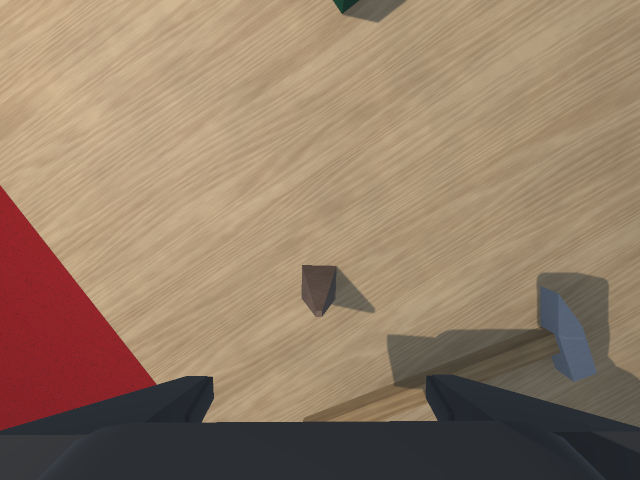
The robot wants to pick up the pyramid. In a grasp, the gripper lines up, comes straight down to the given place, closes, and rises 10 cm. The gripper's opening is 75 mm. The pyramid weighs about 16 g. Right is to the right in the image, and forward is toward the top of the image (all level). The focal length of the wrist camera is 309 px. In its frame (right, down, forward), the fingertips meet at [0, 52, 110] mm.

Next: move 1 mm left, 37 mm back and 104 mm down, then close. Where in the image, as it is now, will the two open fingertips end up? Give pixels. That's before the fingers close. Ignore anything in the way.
[263, 345] and [370, 345]

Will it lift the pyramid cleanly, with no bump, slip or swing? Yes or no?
No

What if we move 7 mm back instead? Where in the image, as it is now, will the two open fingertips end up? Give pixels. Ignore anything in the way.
[214, 405] and [424, 404]

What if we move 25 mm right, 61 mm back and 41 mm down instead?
[294, 447] and [440, 446]
